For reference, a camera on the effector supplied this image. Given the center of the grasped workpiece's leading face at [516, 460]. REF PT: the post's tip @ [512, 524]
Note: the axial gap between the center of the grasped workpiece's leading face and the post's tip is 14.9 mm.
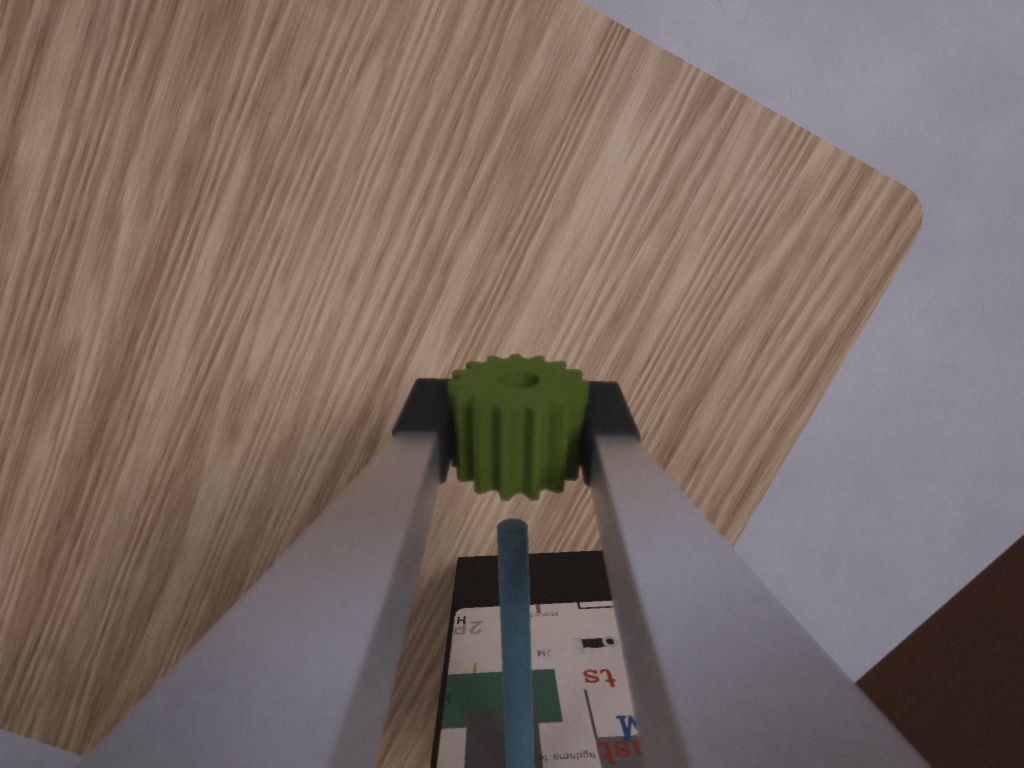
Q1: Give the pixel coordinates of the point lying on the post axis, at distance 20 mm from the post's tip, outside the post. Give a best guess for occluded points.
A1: [509, 438]

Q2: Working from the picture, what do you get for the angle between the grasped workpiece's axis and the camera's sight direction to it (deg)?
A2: 56 degrees

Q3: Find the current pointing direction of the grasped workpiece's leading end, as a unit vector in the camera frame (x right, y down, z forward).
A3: [-0.01, 0.91, 0.42]

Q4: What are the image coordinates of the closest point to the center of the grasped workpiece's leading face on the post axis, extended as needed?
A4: [510, 461]

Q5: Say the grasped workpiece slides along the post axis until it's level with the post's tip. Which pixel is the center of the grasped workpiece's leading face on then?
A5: [518, 523]

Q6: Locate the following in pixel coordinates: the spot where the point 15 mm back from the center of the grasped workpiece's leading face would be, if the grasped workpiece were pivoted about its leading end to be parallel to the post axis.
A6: [514, 393]

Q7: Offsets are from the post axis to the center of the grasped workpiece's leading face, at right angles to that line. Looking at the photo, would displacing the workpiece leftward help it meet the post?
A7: Yes

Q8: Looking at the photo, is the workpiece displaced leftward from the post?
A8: No

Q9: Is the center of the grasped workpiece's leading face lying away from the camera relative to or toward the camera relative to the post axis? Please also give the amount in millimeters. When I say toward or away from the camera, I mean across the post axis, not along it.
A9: away, 0.5 mm

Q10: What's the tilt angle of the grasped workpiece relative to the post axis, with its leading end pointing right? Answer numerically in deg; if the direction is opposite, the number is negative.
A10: -2

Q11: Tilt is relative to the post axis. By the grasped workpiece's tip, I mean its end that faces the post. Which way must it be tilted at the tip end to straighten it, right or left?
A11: right

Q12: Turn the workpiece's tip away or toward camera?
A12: toward

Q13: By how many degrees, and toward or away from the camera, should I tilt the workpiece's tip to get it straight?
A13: 14 degrees, toward the camera.
